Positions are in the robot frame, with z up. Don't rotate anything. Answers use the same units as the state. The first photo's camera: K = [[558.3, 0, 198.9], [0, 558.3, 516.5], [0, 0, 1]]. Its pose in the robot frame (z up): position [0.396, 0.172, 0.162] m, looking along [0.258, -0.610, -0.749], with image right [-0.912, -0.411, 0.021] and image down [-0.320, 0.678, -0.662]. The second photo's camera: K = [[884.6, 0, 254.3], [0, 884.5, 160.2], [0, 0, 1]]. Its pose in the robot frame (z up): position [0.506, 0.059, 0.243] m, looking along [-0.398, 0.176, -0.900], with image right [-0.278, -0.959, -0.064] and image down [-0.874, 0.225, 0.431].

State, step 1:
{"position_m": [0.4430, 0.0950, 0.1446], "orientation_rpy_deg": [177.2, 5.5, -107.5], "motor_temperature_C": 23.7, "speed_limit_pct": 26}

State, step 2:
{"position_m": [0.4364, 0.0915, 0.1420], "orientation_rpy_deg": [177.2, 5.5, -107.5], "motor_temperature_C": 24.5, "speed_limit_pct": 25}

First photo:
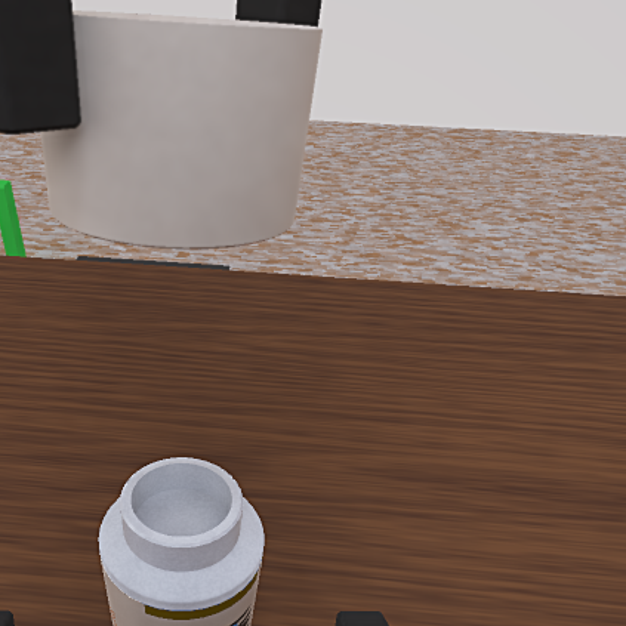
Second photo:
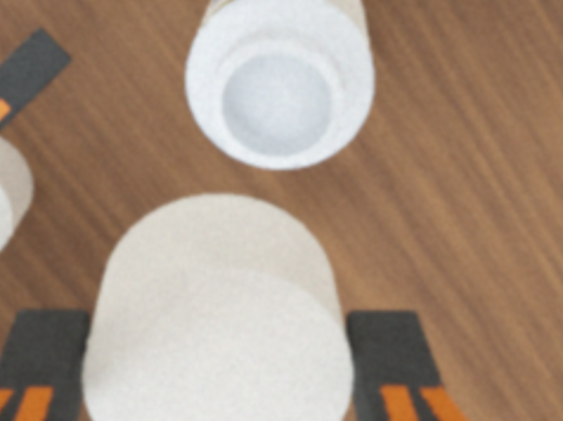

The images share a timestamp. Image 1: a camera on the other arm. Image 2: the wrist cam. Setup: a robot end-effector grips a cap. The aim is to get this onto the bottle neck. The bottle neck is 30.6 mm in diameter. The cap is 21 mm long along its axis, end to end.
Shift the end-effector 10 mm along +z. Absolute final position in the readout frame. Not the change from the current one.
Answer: [0.4364, 0.0915, 0.1520]
